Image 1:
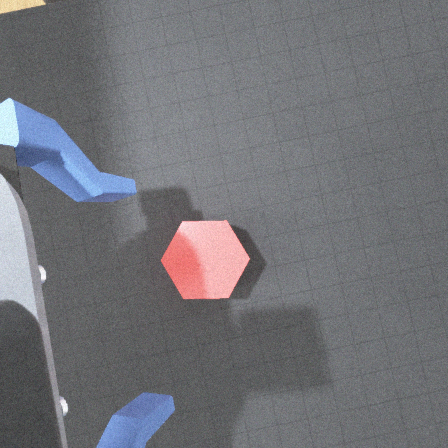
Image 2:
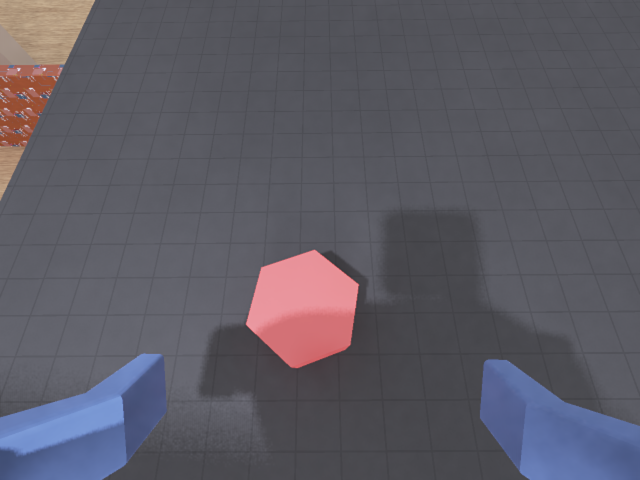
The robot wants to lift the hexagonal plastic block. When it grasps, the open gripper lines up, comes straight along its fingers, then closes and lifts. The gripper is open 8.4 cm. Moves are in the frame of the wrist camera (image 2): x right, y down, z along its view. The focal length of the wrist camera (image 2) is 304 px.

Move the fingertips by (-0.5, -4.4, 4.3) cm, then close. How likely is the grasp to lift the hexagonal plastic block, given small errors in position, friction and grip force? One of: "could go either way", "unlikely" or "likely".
unlikely

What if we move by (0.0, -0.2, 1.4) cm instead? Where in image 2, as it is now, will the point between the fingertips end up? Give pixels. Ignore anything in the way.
(322, 358)

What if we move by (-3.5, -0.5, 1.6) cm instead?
(213, 348)

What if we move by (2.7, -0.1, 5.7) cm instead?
(381, 324)

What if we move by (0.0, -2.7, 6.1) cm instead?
(321, 265)

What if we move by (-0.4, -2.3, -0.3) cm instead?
(306, 301)

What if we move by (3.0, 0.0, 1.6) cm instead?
(417, 362)

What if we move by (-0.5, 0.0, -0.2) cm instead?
(304, 391)
